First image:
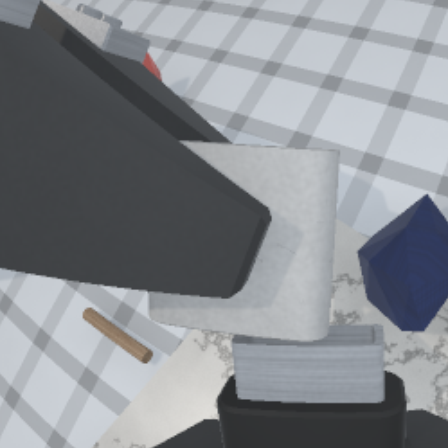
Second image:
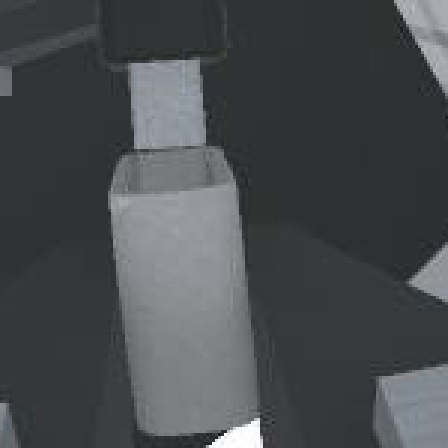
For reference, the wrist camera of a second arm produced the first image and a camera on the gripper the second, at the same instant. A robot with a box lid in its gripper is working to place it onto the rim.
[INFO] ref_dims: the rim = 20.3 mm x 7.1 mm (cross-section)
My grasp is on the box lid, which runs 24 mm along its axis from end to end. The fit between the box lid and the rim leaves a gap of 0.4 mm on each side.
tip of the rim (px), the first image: (308, 334)
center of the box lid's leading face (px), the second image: (170, 168)
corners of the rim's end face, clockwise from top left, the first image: (242, 323), (383, 324), (384, 345), (229, 343)
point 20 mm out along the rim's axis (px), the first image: (301, 190)

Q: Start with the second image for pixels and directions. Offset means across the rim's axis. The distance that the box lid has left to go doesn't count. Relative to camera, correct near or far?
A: Far

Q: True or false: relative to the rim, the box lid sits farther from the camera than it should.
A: False
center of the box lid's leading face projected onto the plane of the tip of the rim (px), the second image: (169, 147)
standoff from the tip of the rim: 2.1 mm
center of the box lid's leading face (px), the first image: (239, 319)
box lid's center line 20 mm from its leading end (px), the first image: (244, 176)
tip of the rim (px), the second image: (168, 142)
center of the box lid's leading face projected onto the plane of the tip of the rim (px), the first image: (241, 333)

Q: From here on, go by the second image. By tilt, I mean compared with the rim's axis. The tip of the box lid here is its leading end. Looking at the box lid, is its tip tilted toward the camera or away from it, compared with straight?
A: toward

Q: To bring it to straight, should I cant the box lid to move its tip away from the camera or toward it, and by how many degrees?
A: Tip away from the camera, 5°
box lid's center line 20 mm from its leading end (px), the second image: (191, 346)
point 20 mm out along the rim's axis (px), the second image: (182, 311)
